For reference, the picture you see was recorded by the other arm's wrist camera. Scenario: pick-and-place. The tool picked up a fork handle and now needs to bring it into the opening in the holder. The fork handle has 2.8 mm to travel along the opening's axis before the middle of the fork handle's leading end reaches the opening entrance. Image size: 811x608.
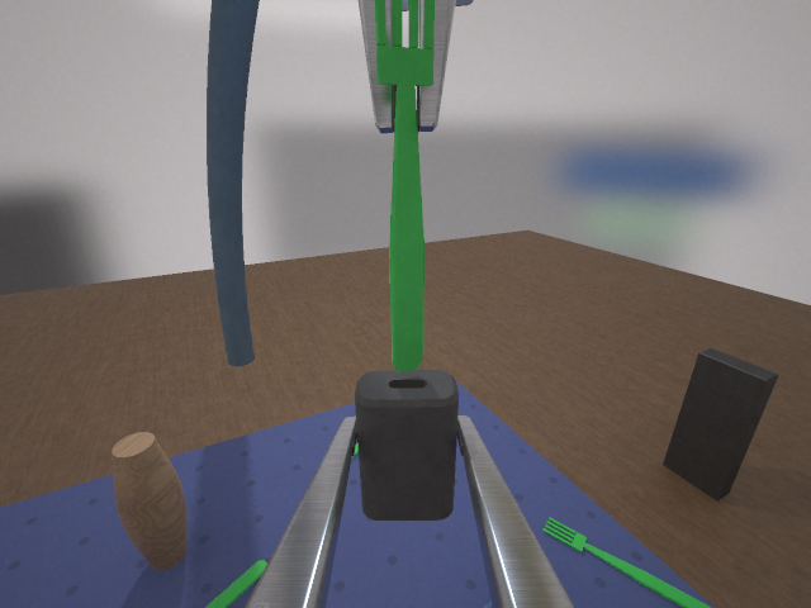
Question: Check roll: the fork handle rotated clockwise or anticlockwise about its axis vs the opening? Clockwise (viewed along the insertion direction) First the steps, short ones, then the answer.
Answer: Across its leading end, its midline runs from [398, 371] to [416, 367]
Matched to the opening, that would run from [397, 369] to [417, 369]
So it's rolled about 24° anticlockwise
Answer: Anticlockwise
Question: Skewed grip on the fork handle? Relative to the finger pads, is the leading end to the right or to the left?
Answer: Left
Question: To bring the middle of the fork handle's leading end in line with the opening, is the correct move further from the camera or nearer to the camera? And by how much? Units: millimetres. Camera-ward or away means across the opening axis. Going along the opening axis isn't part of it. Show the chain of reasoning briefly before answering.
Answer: Leading end at [407, 369], opening at [407, 383]
Gap along the axis ≈ 2.8 mm
Pushed straight in, it lands at [408, 375]
Its miss has a component of 8.8 px further from the camera
Scale that way ≈ 1.35 px/mm
Offset = 8.8 / 1.35 = 6.5 mm
Answer: Nearer, 6.5 mm
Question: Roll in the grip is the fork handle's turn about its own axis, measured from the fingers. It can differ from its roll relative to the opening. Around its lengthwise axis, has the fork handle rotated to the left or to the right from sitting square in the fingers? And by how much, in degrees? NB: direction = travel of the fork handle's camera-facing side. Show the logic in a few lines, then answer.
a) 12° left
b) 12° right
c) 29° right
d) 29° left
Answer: Across its leading end, its midline runs from [398, 371] to [416, 367]
Square in the fingers, that would run from [398, 369] to [417, 369]
So it's rolled about 29° to the right
Answer: c
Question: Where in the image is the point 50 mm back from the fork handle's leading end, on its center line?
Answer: [407, 252]
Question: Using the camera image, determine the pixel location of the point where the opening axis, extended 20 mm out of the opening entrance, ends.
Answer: [407, 339]
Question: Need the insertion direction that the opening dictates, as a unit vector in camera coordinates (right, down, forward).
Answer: [0.01, 0.92, 0.38]
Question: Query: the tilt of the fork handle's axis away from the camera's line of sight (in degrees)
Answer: 58°
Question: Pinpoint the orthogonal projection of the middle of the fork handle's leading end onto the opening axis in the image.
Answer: [407, 378]
